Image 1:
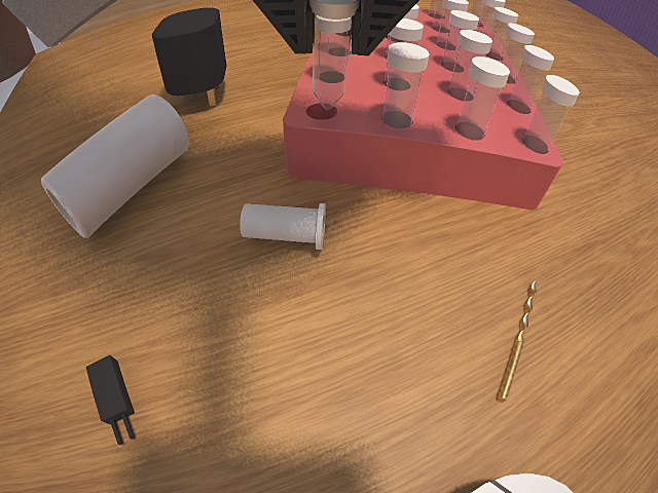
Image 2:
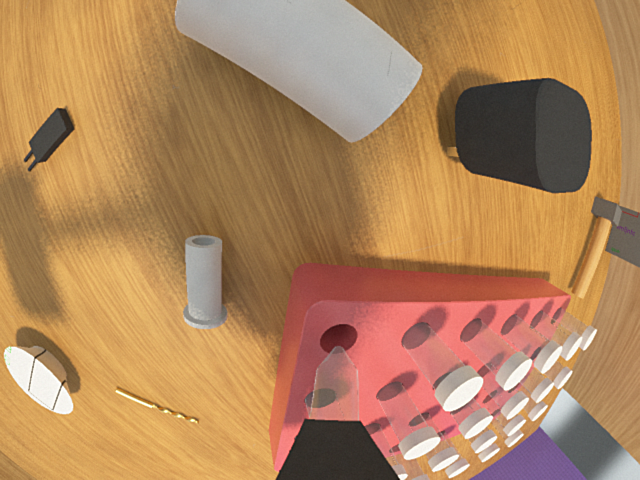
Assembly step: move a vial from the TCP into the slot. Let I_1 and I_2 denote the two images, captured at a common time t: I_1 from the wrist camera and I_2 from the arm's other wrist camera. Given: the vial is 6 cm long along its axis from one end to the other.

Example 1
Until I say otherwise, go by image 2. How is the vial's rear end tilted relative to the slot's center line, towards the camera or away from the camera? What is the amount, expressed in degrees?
Towards, 6°

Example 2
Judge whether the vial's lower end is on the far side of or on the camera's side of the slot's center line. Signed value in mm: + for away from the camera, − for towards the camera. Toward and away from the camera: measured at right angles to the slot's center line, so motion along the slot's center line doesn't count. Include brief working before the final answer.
Image 2: tip at x=338, y=349, slot at x=339, y=339
Image 1: tip at x=327, y=107, slot at x=321, y=111
Let g be the gap along the axis, d the offset away from image 2's camera, and s the offset to the right in image 2
s ≈ -1.5 mm
In image 2 it looks 3.1 mm out along the axis: 0.69 g + 0.73 d + 0.01 s = 3.1
In image 1 it looks 2.5 mm across the axis (right is positive): 0.93 d - 0.38 s = 2.5
Solving: g = 2.3 mm, d = 2.1 mm
Answer: 2.1

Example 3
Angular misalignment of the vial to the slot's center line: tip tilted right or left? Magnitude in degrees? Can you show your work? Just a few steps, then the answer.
Tip at x=338, y=349
20 mm back along its center line: x=335, y=393
If it were straight, that would be at x=357, y=392
The difference has a component of 20.1 px left
At about 3.45 px/mm, that's 20.1 / 3.45 = 5.8 mm
Its rear end leans asin(5.8 / 20) = 17° that way, so its tip points right
Answer: Right, 17°

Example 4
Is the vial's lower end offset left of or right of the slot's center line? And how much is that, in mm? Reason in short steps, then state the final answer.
Tip at x=338, y=349, slot at x=339, y=339
Gap along the axis ≈ 2.3 mm
Pushed straight in, it lands at x=336, y=345
Its miss has a component of 4.3 px left
Scale that way ≈ 2.87 px/mm
Offset = 4.3 / 2.87 = 1.5 mm
Answer: Left, 1.5 mm
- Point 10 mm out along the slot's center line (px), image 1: x=321, y=91
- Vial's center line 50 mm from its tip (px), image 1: x=333, y=15
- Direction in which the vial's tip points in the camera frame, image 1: [-0.07, 0.30, 0.95]
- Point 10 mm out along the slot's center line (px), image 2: x=347, y=358
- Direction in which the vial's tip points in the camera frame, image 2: [0.09, -0.33, 0.94]
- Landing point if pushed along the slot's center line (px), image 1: x=327, y=111

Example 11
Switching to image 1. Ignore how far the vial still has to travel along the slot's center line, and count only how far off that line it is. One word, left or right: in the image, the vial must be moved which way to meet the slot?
left

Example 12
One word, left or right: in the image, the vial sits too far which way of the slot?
right
